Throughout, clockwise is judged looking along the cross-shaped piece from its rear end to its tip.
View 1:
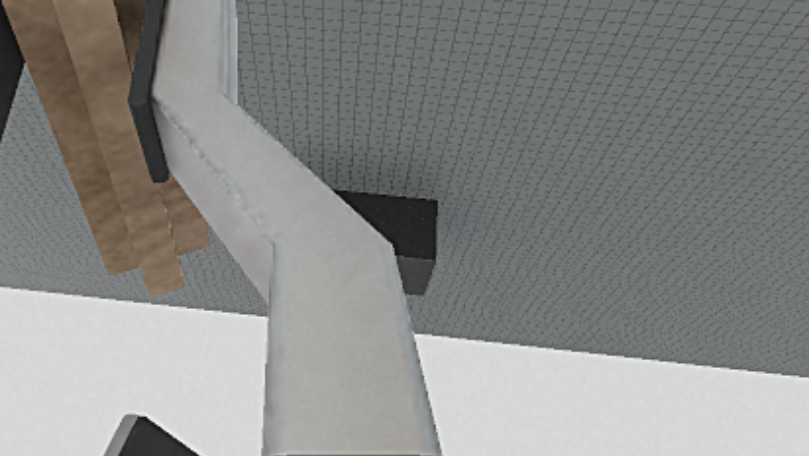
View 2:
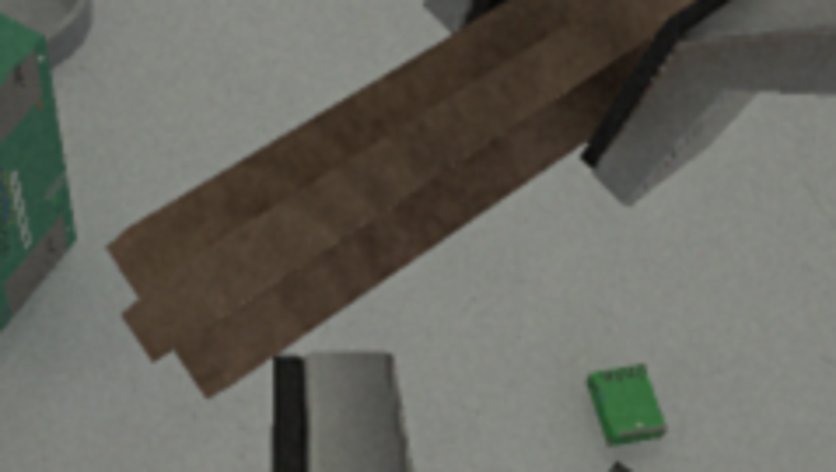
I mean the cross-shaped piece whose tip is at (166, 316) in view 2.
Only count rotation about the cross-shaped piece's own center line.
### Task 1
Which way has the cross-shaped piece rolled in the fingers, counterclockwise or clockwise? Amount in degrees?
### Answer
Counterclockwise, 19°

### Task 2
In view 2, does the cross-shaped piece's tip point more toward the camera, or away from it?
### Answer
Toward

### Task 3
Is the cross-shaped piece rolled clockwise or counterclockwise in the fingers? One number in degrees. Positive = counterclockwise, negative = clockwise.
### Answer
19
